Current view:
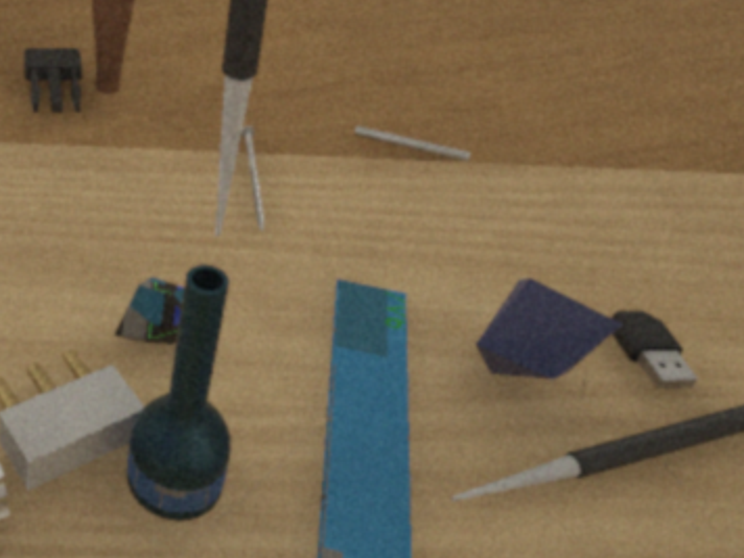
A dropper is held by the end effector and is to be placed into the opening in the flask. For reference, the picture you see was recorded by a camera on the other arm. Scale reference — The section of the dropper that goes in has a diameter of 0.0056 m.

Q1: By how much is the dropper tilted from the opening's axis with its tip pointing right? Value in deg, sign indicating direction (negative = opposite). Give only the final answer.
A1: +2
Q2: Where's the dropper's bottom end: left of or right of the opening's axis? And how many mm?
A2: right, 0.6 mm
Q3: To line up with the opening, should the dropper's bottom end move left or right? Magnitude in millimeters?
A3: left, 0.6 mm
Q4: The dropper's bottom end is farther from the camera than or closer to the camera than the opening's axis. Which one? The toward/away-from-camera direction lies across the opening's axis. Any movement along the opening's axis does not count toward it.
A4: farther
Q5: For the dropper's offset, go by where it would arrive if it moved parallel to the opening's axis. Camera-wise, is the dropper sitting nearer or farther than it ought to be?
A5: farther
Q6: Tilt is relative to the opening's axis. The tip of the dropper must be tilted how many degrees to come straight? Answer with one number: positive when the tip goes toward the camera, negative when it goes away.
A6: -6°
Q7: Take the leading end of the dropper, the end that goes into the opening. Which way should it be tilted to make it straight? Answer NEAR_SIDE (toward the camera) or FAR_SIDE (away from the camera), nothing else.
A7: FAR_SIDE
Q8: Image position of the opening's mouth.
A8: (207, 279)
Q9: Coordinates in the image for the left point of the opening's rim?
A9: (191, 276)
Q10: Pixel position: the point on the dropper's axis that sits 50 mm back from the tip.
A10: (244, 30)
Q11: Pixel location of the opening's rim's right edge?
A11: (223, 282)
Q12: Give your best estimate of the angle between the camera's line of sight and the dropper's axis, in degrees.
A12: 56 degrees
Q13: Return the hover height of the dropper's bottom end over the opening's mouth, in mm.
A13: 9.7 mm
